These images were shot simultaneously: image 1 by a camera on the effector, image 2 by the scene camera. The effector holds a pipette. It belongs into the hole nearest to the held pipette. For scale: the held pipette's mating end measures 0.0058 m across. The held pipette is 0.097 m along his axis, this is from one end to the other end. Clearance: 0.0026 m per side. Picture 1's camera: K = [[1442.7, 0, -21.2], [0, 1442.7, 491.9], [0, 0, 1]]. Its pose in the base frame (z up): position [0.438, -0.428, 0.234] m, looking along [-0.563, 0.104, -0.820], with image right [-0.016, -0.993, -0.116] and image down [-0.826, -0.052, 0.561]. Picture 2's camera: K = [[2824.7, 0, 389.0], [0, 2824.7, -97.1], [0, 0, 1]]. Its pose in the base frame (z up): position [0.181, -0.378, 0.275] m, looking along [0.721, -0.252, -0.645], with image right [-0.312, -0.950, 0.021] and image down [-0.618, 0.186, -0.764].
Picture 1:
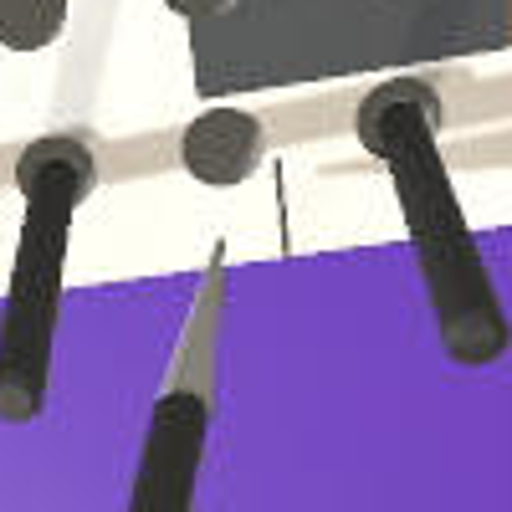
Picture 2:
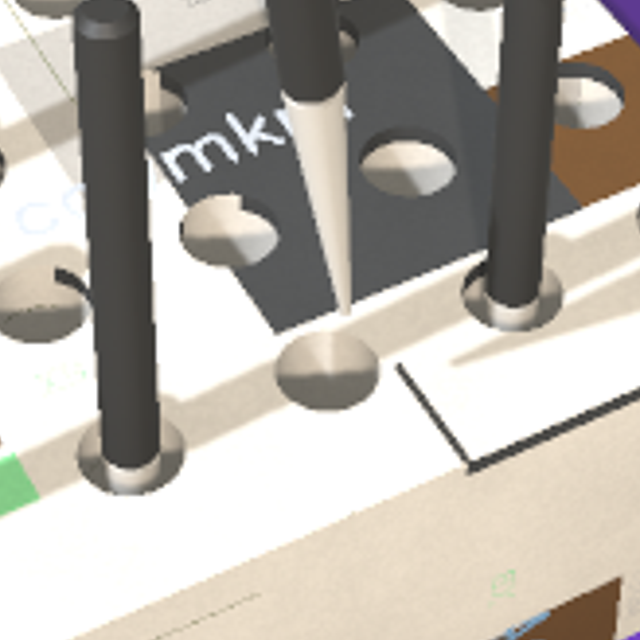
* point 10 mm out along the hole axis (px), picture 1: (224, 176)
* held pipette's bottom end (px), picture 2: (345, 311)
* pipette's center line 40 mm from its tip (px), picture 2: (308, 58)
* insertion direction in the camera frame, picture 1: [0.12, -0.56, 0.82]
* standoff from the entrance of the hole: 16 mm
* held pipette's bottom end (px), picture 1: (220, 241)
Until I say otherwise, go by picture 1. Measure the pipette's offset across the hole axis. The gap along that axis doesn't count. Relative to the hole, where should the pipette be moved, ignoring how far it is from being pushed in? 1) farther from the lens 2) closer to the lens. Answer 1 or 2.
2
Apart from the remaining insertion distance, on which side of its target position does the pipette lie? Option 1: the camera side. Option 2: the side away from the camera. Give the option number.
2
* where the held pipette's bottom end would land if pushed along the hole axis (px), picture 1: (218, 191)
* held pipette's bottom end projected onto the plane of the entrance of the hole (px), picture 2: (344, 415)
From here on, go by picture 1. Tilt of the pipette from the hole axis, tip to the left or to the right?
right
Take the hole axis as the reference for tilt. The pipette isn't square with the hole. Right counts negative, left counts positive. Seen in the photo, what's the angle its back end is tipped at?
8°
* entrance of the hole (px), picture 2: (327, 370)
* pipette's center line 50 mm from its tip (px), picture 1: (163, 487)
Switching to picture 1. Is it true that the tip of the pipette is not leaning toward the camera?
No
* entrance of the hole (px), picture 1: (223, 147)
